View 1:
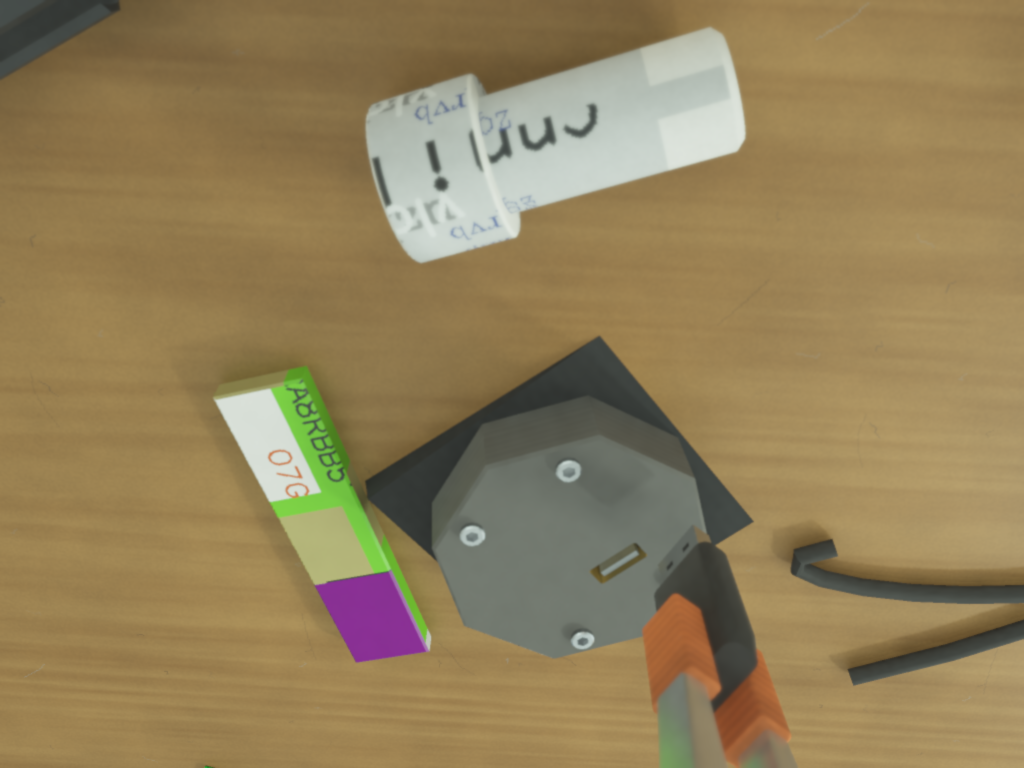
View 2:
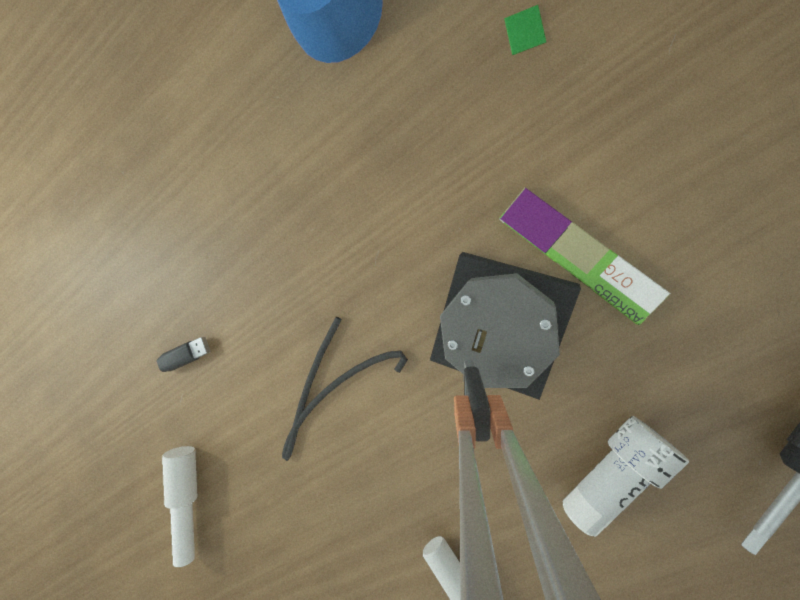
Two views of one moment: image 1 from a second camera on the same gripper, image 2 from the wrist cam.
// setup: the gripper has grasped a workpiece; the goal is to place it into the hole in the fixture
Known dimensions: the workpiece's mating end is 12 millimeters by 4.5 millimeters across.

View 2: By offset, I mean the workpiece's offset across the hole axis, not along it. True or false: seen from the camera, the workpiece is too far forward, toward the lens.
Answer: False

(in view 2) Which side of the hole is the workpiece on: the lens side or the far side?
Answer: the far side

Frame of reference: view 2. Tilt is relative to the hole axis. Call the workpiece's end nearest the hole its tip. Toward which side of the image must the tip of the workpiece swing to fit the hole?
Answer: Right

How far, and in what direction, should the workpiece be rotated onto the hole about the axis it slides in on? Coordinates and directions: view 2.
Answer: 17 degrees clockwise
